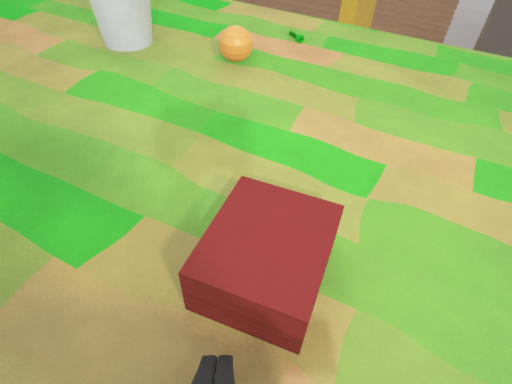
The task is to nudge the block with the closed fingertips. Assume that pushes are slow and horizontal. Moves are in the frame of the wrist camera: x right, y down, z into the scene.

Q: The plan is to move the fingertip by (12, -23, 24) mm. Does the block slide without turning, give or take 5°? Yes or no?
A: Yes
